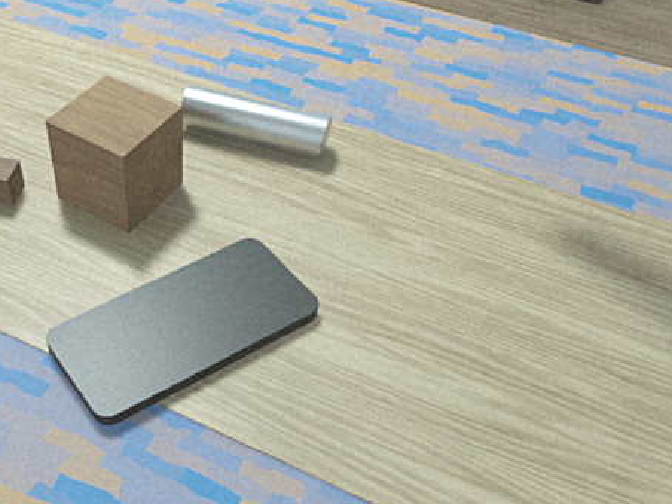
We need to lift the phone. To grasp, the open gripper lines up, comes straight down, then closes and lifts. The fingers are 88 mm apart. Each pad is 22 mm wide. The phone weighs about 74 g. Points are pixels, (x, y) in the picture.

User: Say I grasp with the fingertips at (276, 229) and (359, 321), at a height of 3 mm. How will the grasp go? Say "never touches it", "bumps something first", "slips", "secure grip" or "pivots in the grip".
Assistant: never touches it
